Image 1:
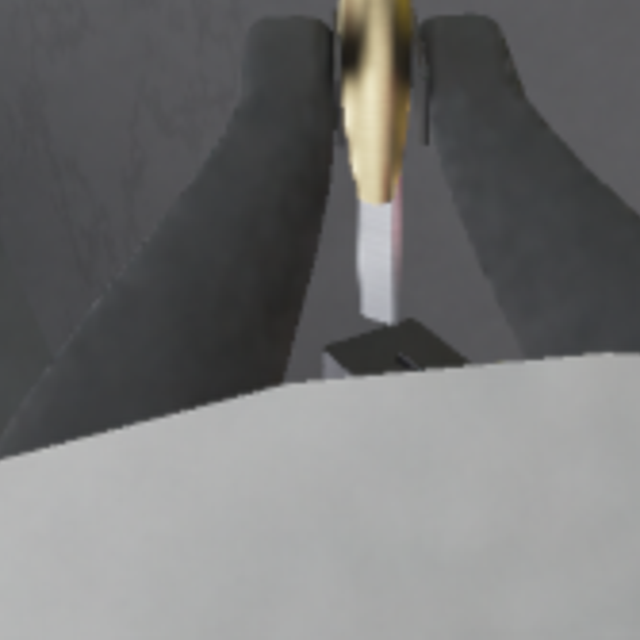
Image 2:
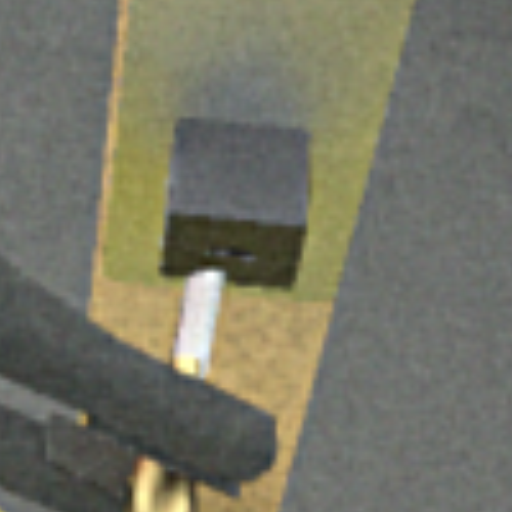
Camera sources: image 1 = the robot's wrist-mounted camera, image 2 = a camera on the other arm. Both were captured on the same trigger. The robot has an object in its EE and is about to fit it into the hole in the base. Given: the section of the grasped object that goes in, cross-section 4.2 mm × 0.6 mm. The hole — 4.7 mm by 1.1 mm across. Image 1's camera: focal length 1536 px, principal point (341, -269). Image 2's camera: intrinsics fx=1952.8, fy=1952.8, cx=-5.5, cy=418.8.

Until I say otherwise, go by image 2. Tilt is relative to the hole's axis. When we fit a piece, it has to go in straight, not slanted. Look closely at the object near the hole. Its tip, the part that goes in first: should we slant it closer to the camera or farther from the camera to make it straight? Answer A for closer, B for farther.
A
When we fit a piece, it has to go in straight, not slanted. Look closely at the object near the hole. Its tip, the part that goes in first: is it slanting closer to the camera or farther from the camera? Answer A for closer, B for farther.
B
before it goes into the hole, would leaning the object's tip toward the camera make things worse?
no
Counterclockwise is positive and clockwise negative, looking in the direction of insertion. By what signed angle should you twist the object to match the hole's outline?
-31°
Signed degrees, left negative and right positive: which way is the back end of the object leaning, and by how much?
-5°
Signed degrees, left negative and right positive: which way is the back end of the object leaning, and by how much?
-5°
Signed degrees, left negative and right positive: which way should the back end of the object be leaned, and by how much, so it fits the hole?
+5°
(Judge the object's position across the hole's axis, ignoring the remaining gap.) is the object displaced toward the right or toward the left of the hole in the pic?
toward the left
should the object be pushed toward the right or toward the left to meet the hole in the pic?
toward the right
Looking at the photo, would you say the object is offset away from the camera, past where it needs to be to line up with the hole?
No
